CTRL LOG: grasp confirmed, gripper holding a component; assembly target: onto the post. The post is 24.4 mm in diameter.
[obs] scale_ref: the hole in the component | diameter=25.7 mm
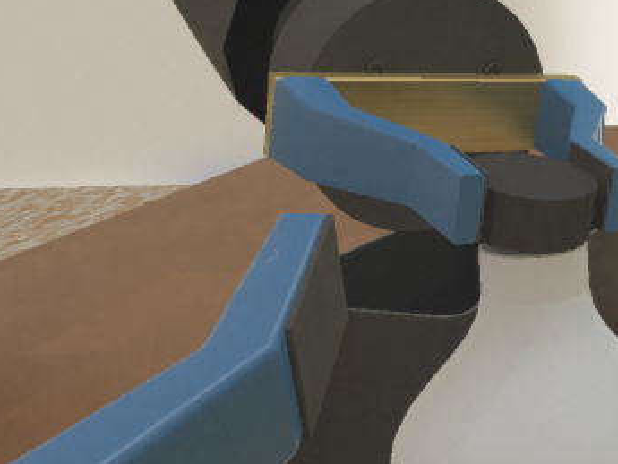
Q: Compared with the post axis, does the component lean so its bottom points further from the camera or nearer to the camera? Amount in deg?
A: Further, 9°
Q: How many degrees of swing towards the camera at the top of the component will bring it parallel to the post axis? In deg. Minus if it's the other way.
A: -9
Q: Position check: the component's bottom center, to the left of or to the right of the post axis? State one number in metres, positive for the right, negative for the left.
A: -0.0020
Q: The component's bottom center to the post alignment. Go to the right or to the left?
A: Right
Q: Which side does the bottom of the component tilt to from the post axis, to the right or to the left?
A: Left
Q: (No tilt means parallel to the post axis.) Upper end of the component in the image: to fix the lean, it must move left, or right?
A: left
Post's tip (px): (532, 242)
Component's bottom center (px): (523, 225)
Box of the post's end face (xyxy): [481, 230, 584, 255]
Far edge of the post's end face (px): (531, 230)
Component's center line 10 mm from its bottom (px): (529, 184)
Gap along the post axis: 0.0038 m
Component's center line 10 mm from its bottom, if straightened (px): (520, 182)
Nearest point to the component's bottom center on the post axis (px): (531, 225)
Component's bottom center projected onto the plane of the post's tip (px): (523, 242)
